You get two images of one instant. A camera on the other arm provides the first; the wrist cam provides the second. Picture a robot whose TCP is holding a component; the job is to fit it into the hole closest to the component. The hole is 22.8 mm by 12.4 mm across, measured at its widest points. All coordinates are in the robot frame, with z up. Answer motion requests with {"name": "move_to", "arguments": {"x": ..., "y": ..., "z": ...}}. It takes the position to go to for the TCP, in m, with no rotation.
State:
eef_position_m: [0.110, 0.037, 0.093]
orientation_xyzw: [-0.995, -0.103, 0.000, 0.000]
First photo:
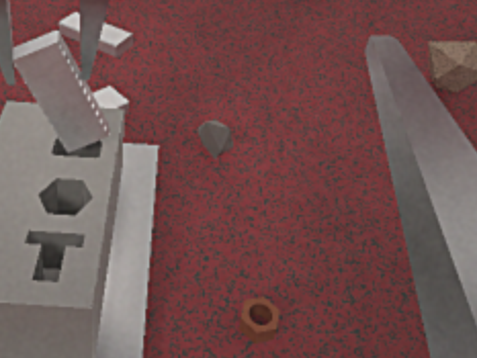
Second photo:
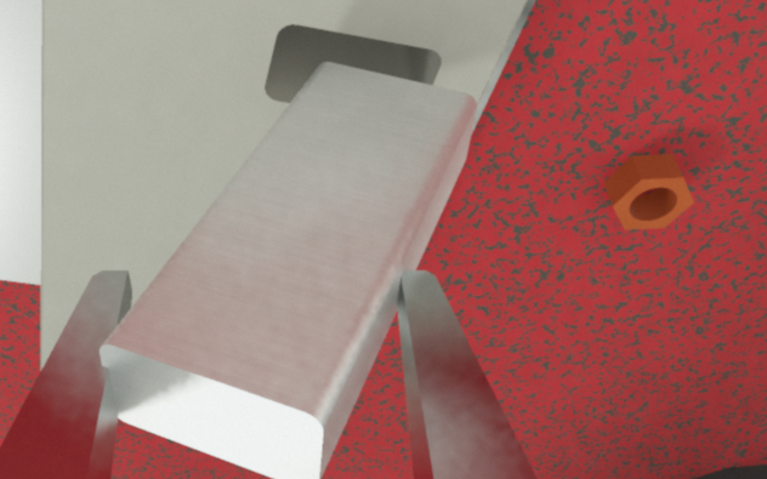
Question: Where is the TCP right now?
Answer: [0.110, 0.037, 0.093]
